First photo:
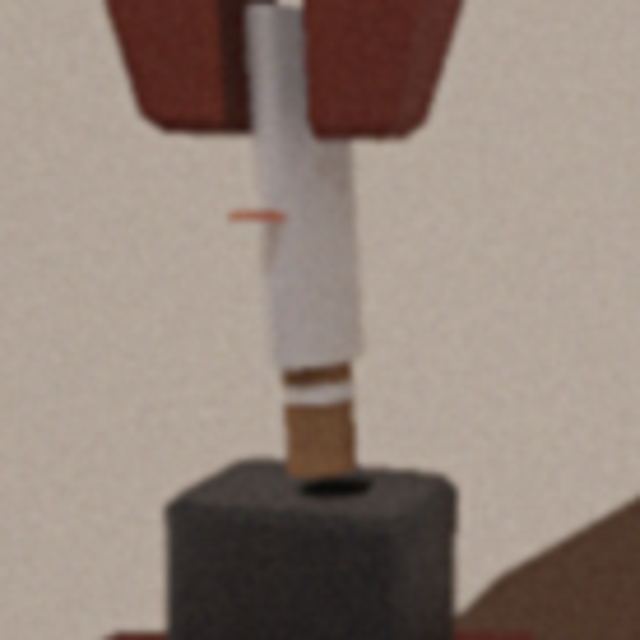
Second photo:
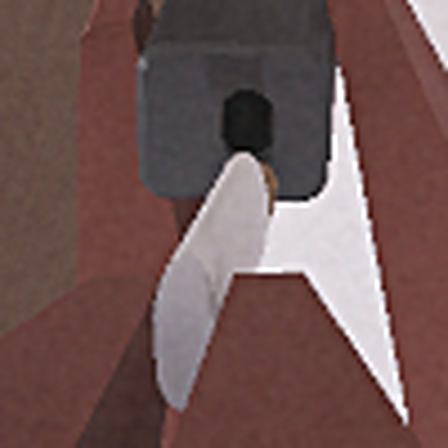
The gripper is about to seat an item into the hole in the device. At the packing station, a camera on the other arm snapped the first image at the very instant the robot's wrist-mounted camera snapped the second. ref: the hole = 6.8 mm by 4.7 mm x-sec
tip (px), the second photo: [255, 191]
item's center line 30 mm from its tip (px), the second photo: [188, 325]
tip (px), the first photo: [322, 470]
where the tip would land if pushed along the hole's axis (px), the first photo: [322, 506]
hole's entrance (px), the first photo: [335, 486]
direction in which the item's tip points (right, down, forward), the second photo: [0.07, -0.23, 0.97]

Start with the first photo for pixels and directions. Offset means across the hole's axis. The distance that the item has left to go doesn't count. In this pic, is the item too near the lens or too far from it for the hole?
Too near
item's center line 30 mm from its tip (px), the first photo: [299, 36]

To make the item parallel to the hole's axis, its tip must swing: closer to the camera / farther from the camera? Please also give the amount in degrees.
farther, 6°

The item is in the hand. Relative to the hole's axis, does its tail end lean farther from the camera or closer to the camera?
farther
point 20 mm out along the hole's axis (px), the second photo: [228, 216]
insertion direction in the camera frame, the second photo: [-0.02, -0.31, 0.95]
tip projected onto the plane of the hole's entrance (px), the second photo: [257, 180]
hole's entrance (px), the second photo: [247, 125]
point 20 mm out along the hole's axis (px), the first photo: [339, 214]
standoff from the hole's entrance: 2.6 mm

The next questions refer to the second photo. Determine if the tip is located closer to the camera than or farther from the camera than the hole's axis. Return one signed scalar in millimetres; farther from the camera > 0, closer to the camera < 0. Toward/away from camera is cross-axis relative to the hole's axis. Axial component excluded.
+5.6

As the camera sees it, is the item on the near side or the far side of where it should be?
the far side

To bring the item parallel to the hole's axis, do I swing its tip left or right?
left

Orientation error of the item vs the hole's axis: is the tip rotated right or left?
right
